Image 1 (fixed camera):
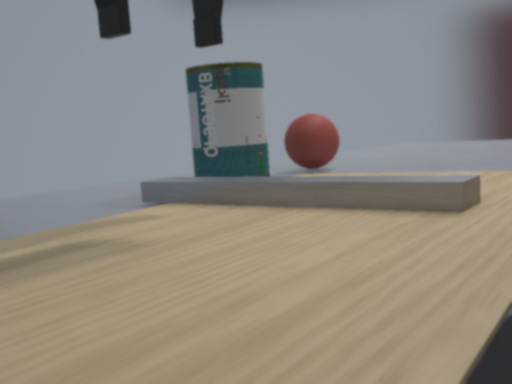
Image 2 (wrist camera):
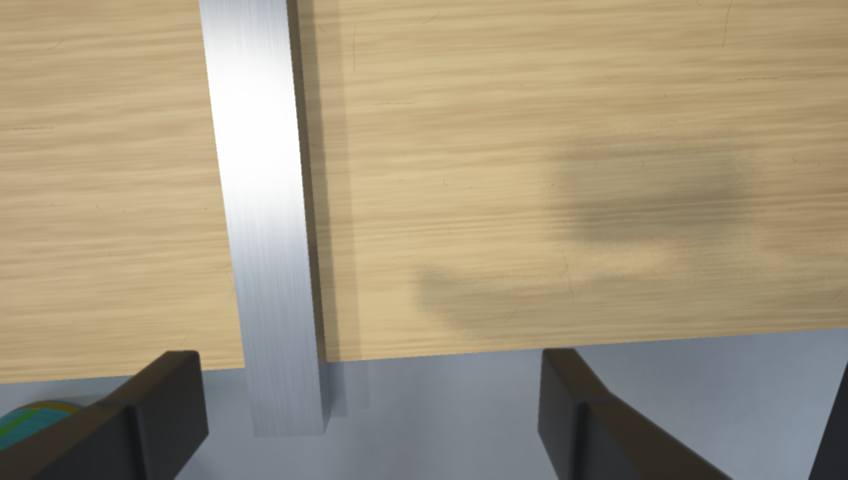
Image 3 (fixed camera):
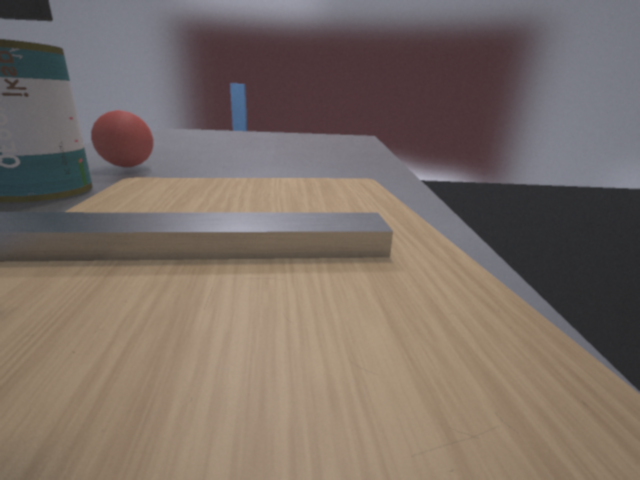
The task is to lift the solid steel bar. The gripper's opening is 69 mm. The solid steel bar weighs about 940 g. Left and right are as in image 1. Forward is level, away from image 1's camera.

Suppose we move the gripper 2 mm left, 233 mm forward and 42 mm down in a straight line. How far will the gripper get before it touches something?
About 130 mm
